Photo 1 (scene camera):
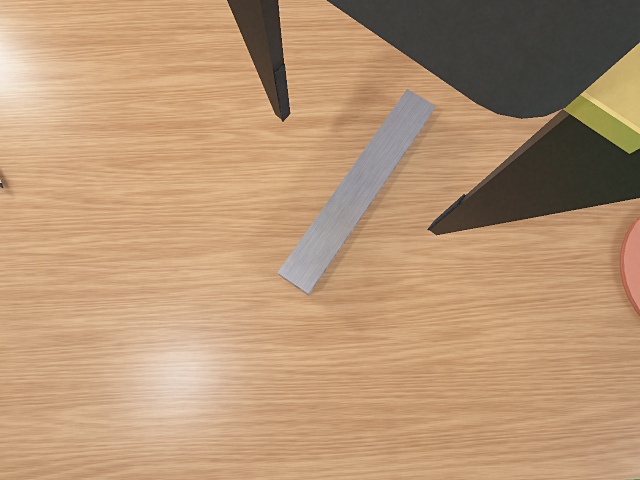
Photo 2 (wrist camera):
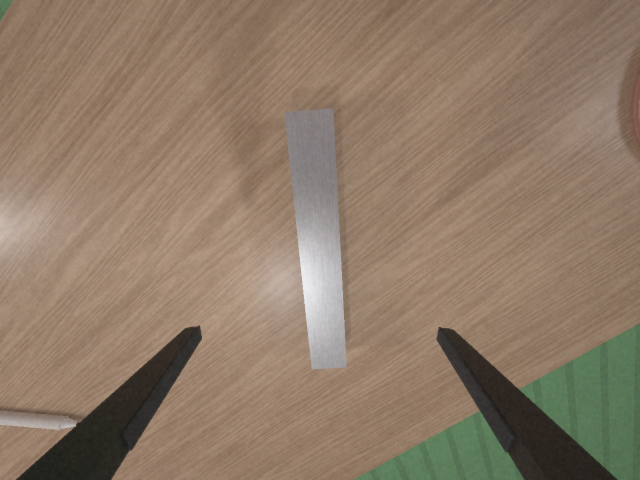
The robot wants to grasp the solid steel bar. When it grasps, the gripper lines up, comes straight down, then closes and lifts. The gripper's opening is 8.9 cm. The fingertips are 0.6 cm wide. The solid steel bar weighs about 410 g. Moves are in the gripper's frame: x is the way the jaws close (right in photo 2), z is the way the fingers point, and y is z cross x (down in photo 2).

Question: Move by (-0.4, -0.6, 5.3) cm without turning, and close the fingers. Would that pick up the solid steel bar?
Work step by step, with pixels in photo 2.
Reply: Open fingertips: (232, 261) and (391, 262)
Their height above the table: 0.8 cm
Way in: clear.
The fingers overlap it by 0.9 cm from their tips.
Width at the pads: 2.1 cm
Once gripped, the pads press on it head-on.
Weight: about 410 g
Center of mass: (320, 254), 0.5 cm horizontally from the middle of where it's gripped
The pads can hold that.
Answer: Yes.
